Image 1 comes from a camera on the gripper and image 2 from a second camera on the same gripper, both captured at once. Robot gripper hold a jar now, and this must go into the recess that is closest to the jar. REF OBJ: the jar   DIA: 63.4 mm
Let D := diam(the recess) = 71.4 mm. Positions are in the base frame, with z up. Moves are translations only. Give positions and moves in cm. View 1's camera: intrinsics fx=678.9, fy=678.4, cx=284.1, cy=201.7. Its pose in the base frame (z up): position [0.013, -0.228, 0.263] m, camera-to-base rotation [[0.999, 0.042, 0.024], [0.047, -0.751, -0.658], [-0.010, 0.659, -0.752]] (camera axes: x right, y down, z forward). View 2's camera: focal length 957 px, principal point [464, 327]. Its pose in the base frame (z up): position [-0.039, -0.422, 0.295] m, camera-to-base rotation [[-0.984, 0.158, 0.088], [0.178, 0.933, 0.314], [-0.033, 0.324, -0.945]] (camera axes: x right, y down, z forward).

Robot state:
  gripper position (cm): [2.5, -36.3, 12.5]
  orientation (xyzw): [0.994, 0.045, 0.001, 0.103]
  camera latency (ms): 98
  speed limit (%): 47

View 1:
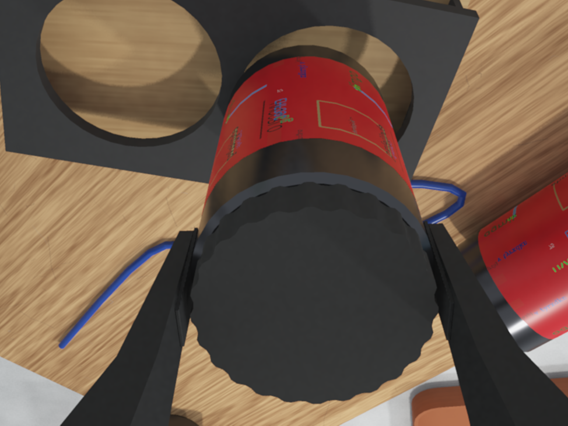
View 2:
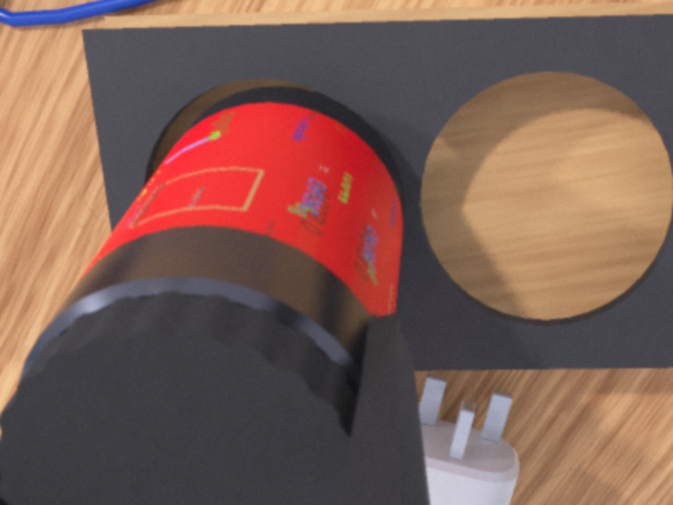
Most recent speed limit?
47%
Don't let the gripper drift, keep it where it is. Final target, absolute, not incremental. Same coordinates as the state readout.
[2.5, -36.3, 12.5]
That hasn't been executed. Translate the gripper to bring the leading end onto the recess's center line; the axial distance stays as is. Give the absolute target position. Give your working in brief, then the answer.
Now at [2.5, -36.3, 12.5]
Move by [0.8, 0.3, 0.0]
x: 2.5 + 0.8 = 3.3
y: -36.3 + 0.3 = -36.0
z: 12.5 + 0.0 = 12.5
Answer: [3.3, -36.0, 12.5]
